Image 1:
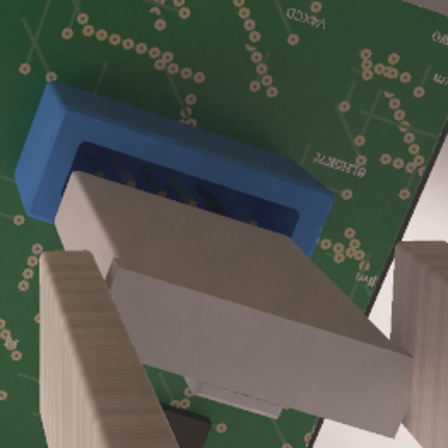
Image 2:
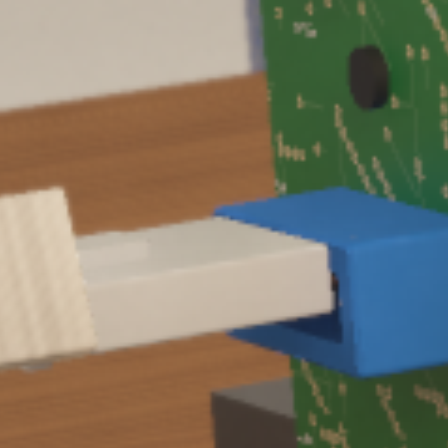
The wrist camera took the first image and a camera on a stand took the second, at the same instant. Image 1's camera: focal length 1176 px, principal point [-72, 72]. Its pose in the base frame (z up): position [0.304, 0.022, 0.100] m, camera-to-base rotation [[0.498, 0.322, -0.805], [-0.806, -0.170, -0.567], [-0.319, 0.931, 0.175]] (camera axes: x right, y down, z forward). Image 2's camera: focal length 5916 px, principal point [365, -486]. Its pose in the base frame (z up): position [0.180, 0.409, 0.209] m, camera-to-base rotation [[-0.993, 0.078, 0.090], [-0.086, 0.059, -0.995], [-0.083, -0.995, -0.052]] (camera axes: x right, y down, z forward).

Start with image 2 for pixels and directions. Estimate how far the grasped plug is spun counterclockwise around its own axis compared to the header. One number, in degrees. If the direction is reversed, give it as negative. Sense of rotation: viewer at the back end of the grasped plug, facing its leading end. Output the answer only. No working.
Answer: 1
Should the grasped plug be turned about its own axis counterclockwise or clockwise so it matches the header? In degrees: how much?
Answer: Clockwise, 1°
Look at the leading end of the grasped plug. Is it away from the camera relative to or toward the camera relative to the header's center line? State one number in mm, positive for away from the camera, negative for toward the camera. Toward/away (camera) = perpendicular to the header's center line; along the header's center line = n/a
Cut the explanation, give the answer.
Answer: -0.5
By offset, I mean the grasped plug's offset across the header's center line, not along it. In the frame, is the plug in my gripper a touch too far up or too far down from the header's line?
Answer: up
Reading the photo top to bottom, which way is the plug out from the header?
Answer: Toward the top
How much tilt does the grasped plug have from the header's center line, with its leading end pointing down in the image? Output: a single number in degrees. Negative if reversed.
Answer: 0
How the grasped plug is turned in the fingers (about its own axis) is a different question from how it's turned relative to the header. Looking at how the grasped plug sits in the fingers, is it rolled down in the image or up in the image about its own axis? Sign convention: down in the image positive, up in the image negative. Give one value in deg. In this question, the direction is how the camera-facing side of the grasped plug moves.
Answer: 19
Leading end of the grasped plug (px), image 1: [172, 230]
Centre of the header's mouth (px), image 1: [180, 204]
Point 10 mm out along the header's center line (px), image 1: [208, 241]
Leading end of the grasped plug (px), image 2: [276, 263]
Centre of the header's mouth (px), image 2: [283, 292]
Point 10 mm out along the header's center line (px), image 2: [169, 311]
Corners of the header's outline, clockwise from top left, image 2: [225, 240], [337, 273], [343, 345], [231, 309]
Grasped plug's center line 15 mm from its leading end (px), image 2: [105, 292]
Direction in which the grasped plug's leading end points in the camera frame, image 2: [0.90, -0.10, 0.43]
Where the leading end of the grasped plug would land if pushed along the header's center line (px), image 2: [281, 262]
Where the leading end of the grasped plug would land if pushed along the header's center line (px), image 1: [171, 229]
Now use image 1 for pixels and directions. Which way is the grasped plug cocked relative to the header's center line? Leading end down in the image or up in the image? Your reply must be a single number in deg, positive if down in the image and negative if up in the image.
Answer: 0
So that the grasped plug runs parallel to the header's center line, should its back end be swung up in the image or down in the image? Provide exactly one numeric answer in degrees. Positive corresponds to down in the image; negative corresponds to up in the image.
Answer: 0
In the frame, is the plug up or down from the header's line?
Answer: It's down from the line in the frame.
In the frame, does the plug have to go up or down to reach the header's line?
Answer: It has to go up in the frame.
